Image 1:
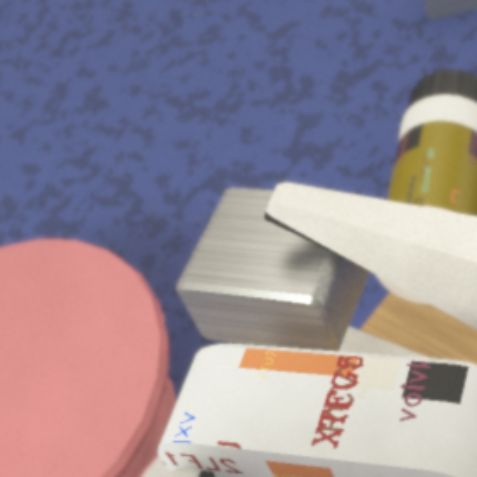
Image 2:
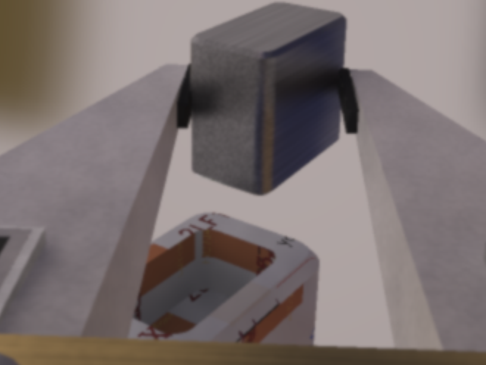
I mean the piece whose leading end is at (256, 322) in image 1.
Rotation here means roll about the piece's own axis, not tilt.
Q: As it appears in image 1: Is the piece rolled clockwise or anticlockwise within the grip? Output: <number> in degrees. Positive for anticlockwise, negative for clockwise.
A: 31
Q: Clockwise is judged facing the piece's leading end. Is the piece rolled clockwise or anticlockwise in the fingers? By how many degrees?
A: anticlockwise, 31 degrees
